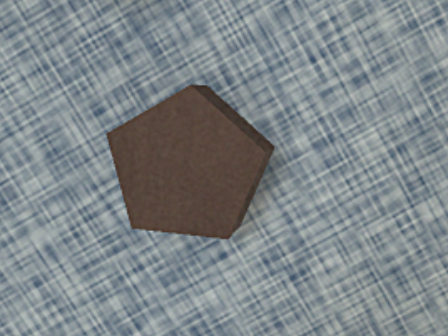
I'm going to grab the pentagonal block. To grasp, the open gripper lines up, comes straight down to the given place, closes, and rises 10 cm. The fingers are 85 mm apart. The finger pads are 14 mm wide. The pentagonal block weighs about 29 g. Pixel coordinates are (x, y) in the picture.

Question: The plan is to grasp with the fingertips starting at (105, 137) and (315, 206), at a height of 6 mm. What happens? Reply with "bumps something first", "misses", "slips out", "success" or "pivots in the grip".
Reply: success
